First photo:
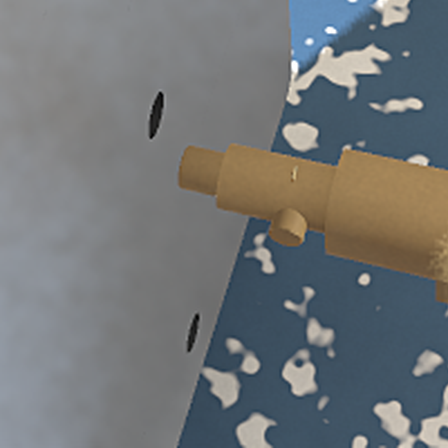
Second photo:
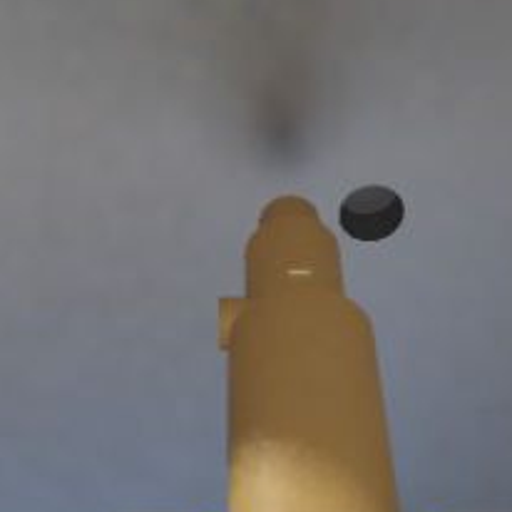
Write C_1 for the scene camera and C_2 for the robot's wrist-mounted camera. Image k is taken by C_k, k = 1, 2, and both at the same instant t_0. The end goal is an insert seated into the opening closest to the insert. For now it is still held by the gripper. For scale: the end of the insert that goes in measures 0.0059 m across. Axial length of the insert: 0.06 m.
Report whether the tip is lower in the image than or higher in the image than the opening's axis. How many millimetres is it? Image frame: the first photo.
5.9 mm lower
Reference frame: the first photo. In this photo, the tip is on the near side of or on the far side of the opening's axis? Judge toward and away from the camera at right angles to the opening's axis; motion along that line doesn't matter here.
Near side
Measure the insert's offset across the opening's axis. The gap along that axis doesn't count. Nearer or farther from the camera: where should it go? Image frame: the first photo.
farther
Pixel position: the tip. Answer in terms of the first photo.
x=184, y=166
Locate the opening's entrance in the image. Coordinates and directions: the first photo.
x=156, y=115
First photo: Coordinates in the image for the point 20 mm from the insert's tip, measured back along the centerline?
x=328, y=199
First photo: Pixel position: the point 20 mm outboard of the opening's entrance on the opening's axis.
x=294, y=146
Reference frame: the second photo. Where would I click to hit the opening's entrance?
x=371, y=213
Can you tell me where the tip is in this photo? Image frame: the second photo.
x=289, y=220
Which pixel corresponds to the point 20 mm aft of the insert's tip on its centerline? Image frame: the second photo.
x=298, y=353
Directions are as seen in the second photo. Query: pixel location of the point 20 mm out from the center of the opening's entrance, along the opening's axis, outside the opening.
x=390, y=336
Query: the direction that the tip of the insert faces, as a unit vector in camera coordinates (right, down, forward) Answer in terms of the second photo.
[0.00, -0.71, 0.71]
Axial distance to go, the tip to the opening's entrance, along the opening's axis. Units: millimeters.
7.2 mm
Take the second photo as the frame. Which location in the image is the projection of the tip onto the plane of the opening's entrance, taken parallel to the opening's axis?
x=286, y=180
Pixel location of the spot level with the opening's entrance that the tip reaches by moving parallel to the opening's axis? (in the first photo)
x=133, y=154
